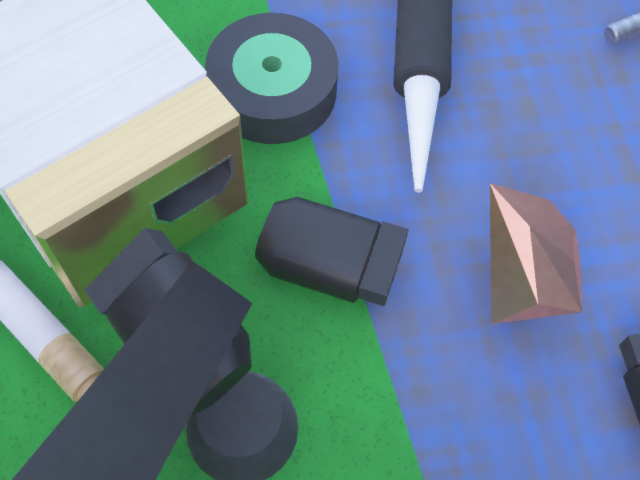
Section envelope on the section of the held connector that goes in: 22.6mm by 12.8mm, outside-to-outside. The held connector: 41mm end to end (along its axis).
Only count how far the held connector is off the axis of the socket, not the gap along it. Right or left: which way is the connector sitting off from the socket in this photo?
left
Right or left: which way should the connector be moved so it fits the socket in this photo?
right
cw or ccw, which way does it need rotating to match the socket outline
cw
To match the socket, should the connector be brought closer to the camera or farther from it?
Farther
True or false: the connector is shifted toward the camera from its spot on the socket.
True
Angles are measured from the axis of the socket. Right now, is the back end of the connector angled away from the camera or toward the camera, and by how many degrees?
Away from the camera, 2 degrees
